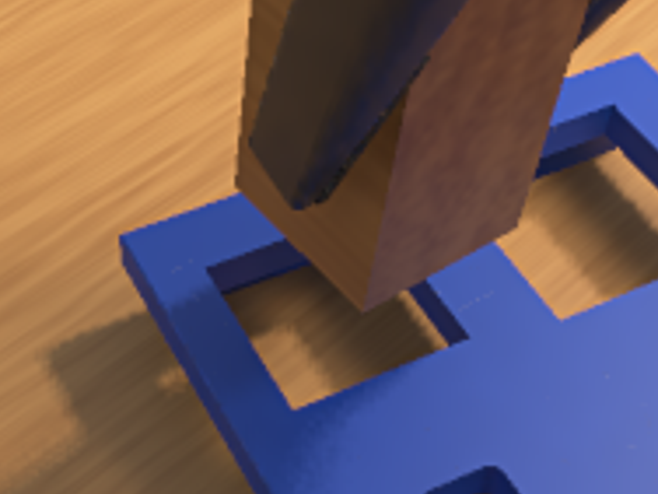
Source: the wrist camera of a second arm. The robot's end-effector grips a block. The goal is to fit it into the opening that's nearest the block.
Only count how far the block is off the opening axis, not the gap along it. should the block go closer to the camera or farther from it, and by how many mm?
closer to the camera, 4.0 mm

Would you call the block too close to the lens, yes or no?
No

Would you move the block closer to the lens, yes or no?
Yes

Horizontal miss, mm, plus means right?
4.5 mm

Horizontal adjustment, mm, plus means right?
-4.5 mm

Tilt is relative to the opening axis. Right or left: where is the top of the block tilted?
right

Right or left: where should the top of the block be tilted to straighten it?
left

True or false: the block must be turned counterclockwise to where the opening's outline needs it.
False

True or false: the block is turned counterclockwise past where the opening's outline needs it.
True

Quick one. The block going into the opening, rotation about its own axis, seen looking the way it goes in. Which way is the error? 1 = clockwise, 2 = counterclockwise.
2
